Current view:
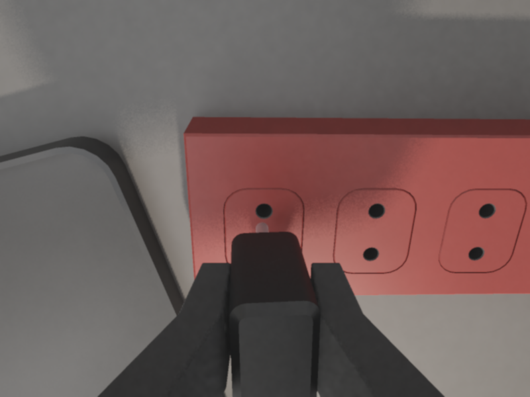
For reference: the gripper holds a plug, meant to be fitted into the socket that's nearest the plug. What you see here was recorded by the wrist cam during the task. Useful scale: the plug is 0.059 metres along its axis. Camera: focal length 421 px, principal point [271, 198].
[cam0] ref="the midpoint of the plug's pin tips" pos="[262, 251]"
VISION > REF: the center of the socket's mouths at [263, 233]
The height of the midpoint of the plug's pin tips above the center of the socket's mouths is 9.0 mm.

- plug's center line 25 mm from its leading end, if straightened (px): [263, 293]
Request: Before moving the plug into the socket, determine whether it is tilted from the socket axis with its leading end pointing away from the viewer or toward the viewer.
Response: away
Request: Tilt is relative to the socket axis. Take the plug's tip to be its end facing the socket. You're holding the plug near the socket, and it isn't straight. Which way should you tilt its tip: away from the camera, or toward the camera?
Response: toward
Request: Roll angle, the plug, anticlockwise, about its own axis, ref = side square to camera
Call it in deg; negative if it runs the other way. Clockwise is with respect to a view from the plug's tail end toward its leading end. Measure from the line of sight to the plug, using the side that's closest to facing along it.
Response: -5
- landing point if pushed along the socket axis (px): [261, 238]
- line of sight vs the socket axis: 29°
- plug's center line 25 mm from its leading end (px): [266, 288]
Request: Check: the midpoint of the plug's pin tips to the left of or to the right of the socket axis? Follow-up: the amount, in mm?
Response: left, 1 mm
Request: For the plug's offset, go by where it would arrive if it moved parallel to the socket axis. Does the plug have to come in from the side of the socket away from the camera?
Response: Yes
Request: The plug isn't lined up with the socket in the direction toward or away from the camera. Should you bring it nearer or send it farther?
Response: Nearer
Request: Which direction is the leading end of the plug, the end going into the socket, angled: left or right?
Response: left
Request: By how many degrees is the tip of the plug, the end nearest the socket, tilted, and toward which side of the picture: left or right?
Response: 2° to the left
